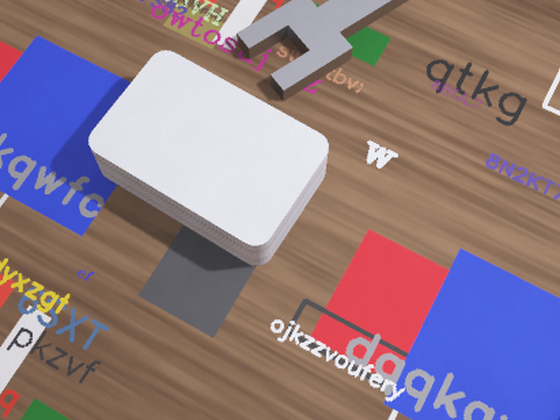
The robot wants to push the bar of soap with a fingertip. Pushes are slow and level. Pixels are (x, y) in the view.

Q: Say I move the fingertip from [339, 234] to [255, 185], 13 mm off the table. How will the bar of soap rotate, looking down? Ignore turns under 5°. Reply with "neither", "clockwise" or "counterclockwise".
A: neither
